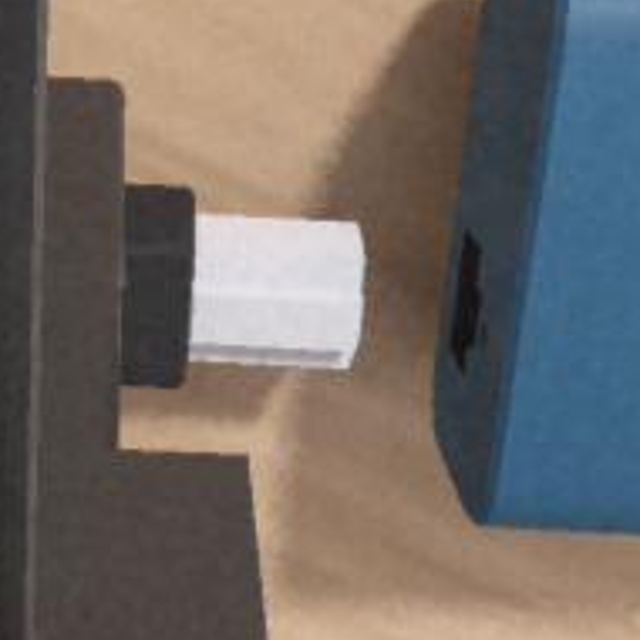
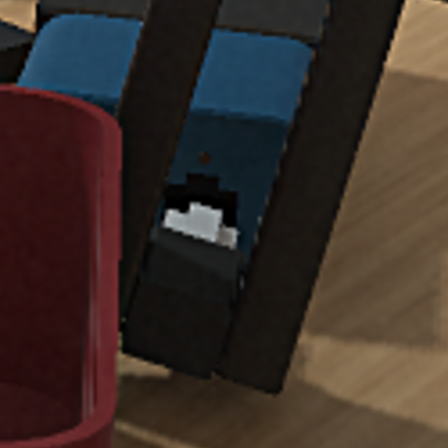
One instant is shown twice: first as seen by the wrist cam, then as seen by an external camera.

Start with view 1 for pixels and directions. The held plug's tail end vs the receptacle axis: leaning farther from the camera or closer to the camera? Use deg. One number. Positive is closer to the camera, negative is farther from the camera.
0
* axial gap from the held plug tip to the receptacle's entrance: 10 mm
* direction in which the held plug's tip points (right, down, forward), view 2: [0.11, -0.21, 0.97]
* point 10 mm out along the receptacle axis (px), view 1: (353, 294)
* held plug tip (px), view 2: (197, 237)
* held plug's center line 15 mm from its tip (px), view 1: (189, 287)
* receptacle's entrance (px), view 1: (464, 301)
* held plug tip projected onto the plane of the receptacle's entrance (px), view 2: (202, 216)
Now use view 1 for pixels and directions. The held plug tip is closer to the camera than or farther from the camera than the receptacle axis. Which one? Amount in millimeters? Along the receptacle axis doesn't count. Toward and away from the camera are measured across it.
1 mm farther
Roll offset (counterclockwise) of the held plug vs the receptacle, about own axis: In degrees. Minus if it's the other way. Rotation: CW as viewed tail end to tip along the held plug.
-11
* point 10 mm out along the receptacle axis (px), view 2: (194, 229)
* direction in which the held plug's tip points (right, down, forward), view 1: [1.00, 0.05, 0.00]
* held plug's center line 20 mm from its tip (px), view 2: (186, 284)
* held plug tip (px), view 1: (354, 295)
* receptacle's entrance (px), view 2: (200, 208)
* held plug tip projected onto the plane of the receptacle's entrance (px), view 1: (460, 301)
